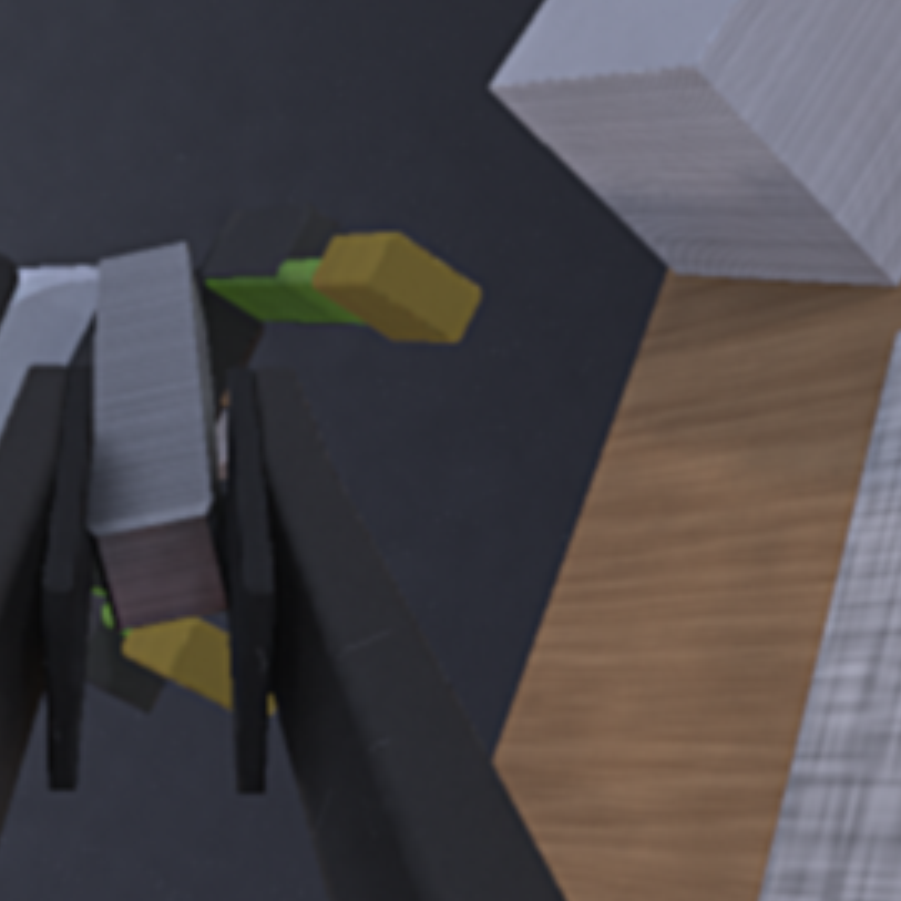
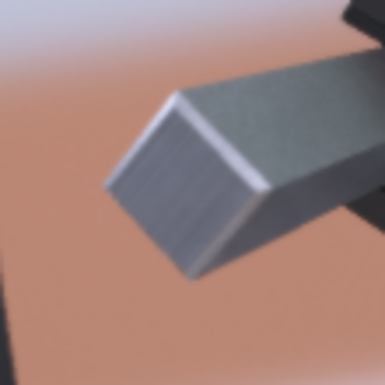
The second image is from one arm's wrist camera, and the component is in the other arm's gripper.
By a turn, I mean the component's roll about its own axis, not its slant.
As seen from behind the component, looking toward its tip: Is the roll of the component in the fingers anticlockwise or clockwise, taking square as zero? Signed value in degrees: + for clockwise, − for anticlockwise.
-13
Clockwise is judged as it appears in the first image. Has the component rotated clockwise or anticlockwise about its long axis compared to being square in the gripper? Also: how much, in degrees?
Anticlockwise, 13 degrees
